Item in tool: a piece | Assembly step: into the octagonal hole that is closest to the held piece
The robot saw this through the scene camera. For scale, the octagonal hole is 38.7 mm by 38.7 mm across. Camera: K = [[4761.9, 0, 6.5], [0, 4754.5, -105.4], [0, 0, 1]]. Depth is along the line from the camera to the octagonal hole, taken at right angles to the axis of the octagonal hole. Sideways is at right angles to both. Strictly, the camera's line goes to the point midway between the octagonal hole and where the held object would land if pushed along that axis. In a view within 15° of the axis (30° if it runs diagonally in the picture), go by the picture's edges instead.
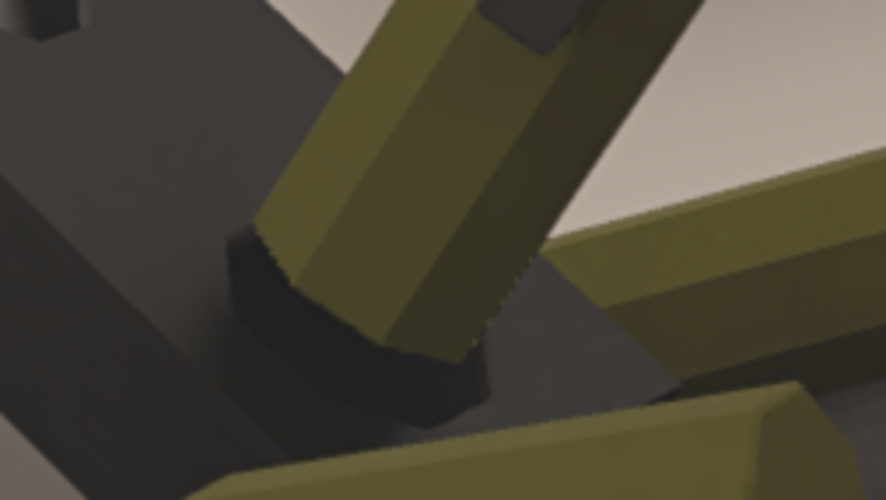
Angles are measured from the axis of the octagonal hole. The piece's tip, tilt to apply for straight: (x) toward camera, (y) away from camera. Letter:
y
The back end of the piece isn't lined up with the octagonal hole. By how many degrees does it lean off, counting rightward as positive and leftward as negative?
+1.7°
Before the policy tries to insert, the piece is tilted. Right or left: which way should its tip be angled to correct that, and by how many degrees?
Right, 1.7 degrees
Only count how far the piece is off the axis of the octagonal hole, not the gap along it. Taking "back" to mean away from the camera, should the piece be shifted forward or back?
back
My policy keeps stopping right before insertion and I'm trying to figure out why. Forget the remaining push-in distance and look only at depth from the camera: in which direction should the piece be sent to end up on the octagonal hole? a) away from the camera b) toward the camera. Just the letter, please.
a
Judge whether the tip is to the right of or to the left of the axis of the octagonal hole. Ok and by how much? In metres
0.0018 m left
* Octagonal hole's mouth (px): (361, 316)
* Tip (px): (365, 281)
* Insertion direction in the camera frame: [-0.39, 0.76, 0.52]
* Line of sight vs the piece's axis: 67.9°
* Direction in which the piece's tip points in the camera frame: [-0.48, 0.80, 0.35]
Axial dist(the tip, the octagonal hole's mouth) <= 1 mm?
No
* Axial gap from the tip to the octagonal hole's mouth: 0.0079 m
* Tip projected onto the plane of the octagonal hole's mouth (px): (340, 323)
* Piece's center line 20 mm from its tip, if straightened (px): (431, 174)
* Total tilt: 11.4°
